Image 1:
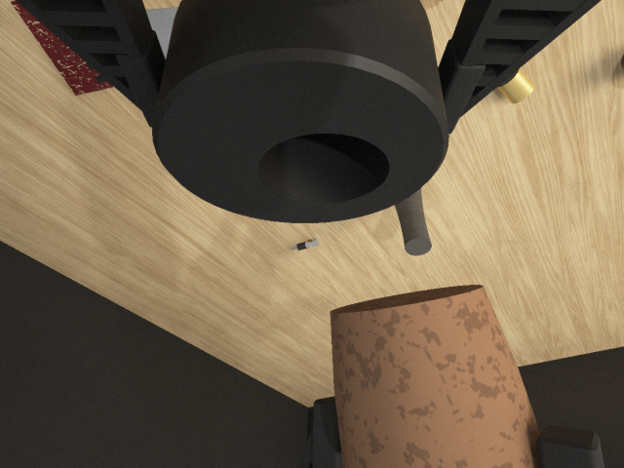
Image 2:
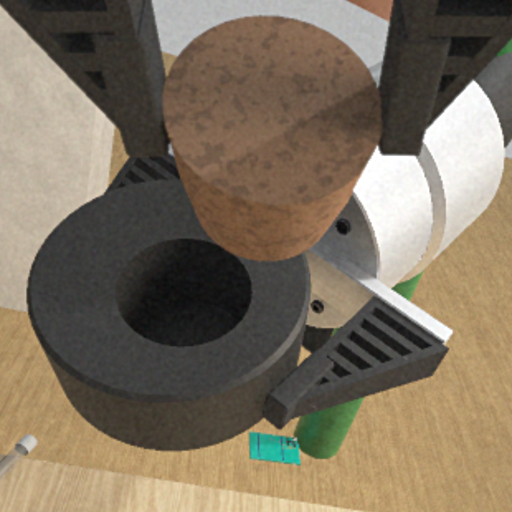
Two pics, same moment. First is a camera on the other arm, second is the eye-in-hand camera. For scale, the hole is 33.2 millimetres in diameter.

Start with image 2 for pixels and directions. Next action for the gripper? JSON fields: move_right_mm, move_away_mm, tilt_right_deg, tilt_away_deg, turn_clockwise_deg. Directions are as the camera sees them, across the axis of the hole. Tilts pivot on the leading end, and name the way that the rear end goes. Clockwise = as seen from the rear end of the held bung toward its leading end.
{"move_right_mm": -17.9, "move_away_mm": 2.0, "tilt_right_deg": 0, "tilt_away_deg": 17, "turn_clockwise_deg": 0}
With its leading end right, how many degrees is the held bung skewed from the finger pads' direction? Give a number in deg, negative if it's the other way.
-4.4
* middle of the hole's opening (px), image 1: (323, 174)
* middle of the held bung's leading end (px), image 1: (402, 298)
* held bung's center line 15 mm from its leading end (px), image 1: (420, 378)
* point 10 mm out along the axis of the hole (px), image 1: (323, 209)
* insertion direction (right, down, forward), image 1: [0.00, -0.93, 0.36]
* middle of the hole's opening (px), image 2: (184, 289)
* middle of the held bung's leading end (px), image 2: (264, 195)
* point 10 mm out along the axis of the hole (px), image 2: (182, 263)
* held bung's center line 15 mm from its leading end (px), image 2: (269, 153)
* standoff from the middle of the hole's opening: 34 mm
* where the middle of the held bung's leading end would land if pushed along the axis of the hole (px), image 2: (257, 295)
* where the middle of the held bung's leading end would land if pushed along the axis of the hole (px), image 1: (389, 150)
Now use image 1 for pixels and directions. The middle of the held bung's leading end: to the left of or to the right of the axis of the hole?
right
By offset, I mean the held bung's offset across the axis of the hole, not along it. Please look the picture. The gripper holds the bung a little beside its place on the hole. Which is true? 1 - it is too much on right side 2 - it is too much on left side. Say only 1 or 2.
1
